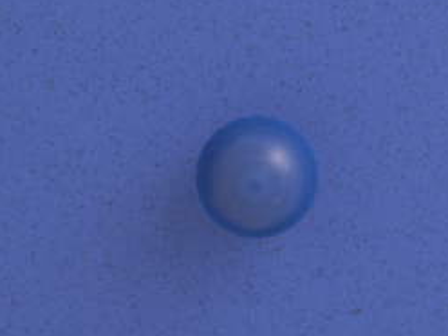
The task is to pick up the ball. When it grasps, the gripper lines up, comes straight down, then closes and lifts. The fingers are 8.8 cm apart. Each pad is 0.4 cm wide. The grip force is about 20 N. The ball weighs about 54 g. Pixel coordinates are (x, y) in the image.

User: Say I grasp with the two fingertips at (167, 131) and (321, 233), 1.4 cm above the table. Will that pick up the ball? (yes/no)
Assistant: yes
